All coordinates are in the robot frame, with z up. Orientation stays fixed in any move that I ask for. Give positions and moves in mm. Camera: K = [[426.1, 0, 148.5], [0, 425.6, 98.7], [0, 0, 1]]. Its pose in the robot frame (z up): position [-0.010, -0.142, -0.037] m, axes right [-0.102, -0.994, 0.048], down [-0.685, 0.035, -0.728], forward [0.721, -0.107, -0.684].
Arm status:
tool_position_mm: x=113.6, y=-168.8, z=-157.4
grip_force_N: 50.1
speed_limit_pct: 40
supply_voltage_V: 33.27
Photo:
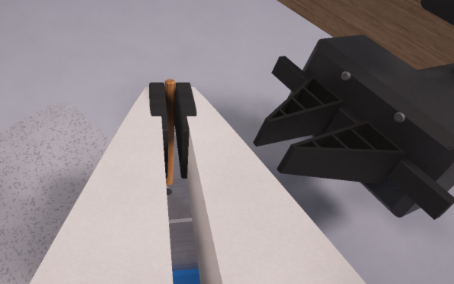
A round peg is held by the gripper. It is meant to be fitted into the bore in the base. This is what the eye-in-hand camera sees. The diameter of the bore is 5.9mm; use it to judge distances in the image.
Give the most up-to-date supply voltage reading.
33.27 V
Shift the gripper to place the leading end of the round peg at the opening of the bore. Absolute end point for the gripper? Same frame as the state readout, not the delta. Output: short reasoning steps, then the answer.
Now at x=113.6, y=-168.8, z=-157.4
Move by x=-1.5, y=1.3, z=-3.3
x: 113.6 - 1.5 = 112.1
y: -168.8 + 1.3 = -167.5
z: -157.4 - 3.3 = -160.7
Answer: x=112.1, y=-167.5, z=-160.7
